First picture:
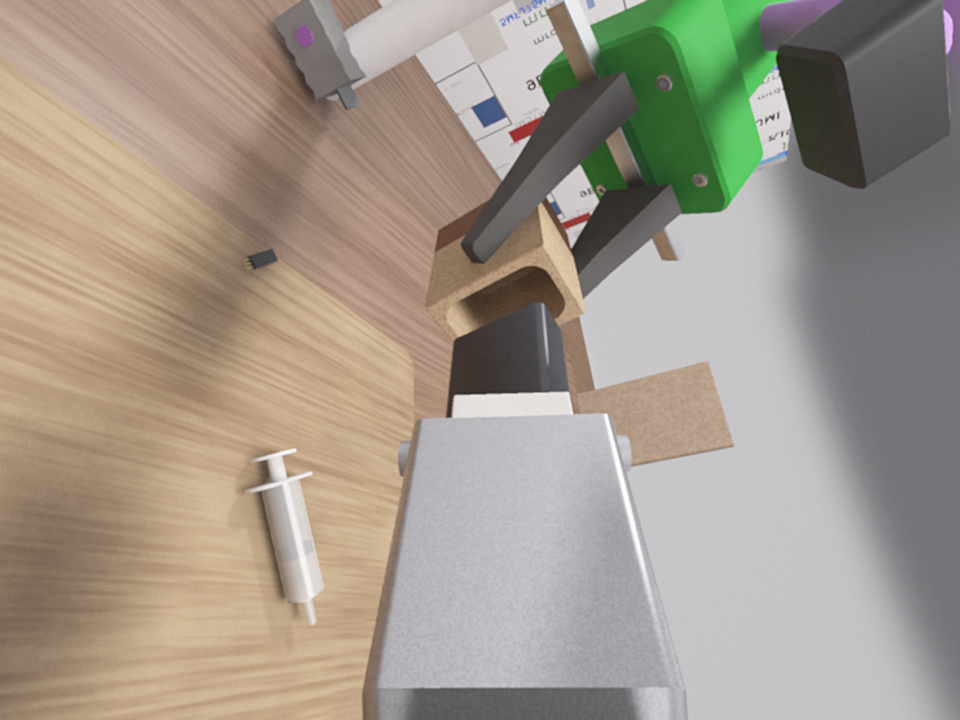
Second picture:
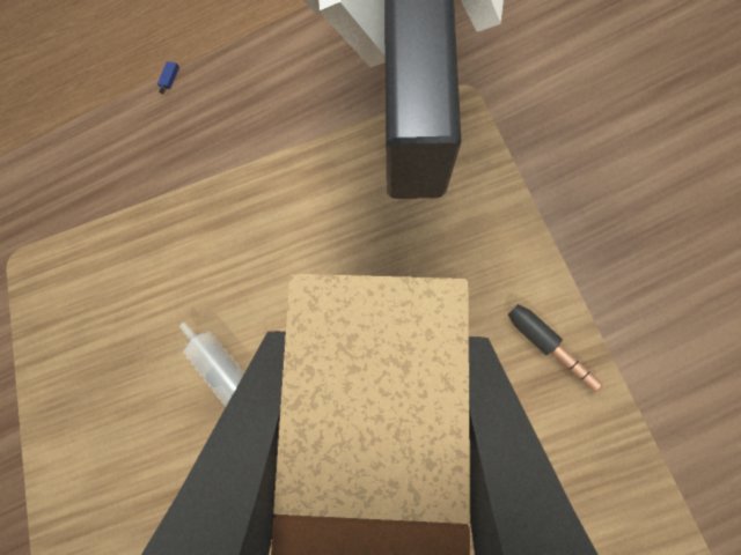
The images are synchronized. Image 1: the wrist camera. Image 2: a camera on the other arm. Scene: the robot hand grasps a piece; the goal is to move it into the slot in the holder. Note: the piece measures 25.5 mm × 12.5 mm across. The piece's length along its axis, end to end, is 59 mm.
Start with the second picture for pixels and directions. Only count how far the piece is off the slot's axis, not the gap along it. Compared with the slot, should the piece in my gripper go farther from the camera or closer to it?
It should go farther from the camera.
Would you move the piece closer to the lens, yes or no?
No
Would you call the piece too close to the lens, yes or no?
Yes
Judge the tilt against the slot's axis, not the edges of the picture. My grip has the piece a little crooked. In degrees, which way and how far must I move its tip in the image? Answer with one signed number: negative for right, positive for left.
2°
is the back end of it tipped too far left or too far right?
left
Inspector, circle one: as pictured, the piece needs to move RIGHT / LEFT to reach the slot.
Left
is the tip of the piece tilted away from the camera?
no
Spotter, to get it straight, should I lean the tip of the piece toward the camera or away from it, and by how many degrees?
Away from the camera, 2°
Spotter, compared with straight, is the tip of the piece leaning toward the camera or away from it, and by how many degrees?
Toward the camera, 2°
